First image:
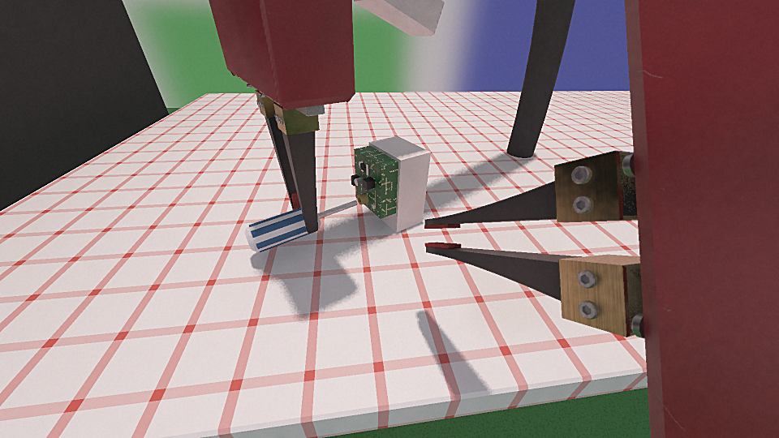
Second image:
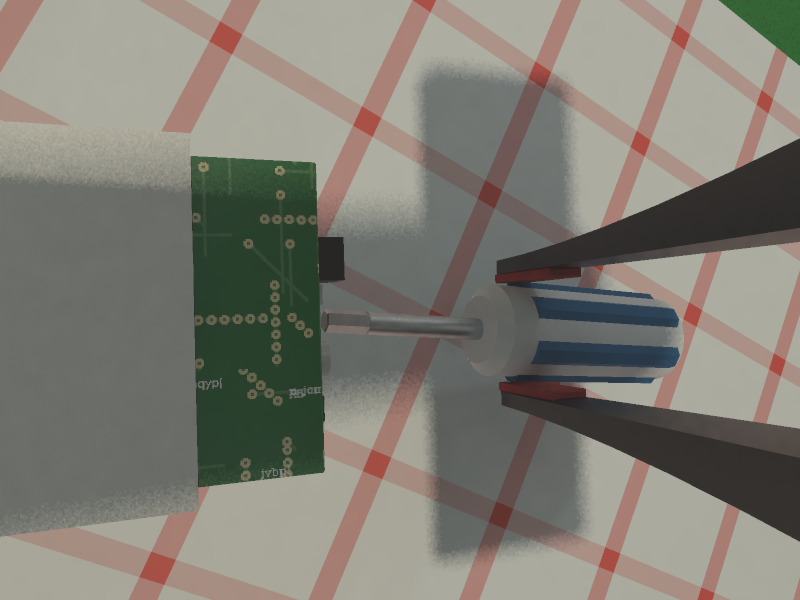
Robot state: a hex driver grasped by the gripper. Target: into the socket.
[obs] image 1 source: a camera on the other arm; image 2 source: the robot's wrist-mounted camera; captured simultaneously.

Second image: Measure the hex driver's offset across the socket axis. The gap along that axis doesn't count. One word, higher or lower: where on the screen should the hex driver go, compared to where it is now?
lower
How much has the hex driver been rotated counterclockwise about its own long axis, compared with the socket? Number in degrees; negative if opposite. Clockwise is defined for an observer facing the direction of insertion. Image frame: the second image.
19.7
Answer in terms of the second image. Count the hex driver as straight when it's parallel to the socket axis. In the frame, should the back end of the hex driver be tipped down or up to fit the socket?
up
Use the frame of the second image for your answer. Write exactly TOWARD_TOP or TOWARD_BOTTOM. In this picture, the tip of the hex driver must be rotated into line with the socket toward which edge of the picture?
TOWARD_BOTTOM
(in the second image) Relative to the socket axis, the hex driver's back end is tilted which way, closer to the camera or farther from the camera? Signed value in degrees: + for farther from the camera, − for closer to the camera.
5.2
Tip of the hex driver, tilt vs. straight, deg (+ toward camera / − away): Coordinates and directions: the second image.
5.2°
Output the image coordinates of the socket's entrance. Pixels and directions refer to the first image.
(359, 200)
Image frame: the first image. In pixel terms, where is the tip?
(356, 202)
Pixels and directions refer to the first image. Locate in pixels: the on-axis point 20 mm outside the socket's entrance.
(341, 206)
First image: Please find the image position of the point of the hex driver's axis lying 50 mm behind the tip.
(306, 220)
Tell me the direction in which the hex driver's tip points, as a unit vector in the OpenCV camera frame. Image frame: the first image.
[0.87, -0.34, 0.36]
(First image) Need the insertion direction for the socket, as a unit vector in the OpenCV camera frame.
[0.82, -0.32, 0.47]
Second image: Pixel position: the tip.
(323, 320)
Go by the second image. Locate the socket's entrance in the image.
(304, 329)
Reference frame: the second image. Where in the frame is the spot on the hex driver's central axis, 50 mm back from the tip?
(512, 331)
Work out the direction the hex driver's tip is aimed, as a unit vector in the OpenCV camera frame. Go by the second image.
[-0.90, -0.07, -0.44]
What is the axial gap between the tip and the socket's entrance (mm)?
4.6 mm
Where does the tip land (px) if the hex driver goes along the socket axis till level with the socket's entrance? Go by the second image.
(303, 321)
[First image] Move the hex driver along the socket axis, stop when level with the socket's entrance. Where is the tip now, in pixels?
(360, 201)
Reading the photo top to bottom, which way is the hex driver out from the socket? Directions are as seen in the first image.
Toward the bottom
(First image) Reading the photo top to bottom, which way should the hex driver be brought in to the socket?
Toward the top
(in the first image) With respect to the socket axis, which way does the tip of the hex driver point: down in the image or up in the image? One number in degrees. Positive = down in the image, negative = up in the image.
-1.3
